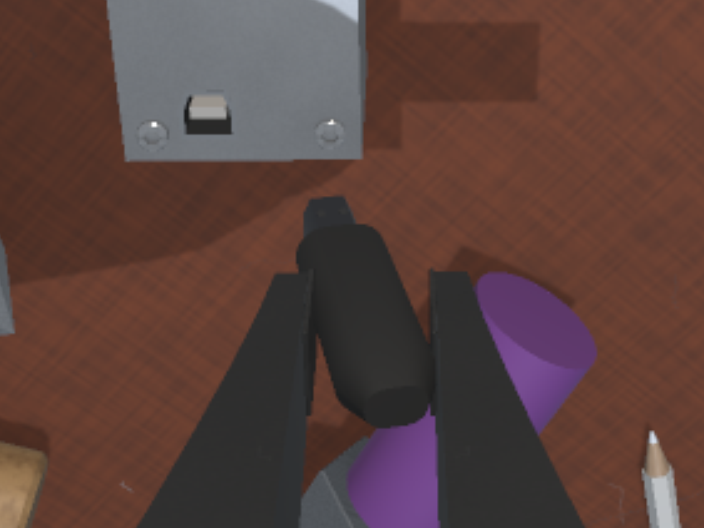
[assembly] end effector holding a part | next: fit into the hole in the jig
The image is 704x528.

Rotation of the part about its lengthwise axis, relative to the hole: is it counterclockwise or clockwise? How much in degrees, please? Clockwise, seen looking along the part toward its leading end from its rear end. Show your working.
Across its leading end, its midline runs from (302, 218) to (351, 213)
Matched to the hole, that would run from (302, 218) to (351, 213)
So it's rolled about 0°
Final answer: 0 degrees

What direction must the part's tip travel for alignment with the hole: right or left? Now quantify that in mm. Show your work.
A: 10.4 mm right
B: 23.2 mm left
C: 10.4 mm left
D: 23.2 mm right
Leading end at (327, 216), hole at (207, 114)
Gap along the axis ≈ 25.1 mm
Pushed straight in, it lands at (333, 147)
Its miss has a component of 130.5 px right
Scale that way ≈ 5.63 px/mm
Offset = 130.5 / 5.63 = 23.2 mm
Final answer: B

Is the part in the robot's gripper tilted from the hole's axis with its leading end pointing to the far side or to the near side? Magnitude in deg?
4 degrees to the far side

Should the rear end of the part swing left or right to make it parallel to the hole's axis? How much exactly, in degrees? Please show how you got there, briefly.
Leading end at (327, 216)
50 mm back along its center line: (391, 393)
If it were straight, that would be at (308, 405)
The difference has a component of 78.8 px right
At about 7.65 px/mm, that's 78.8 / 7.65 = 10.3 mm
Its rear end leans asin(10.3 / 50) = 12° that way, so its leading end points left
Final answer: 12 degrees left
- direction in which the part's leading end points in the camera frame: [-0.24, -0.44, 0.87]
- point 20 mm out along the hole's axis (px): (191, 166)
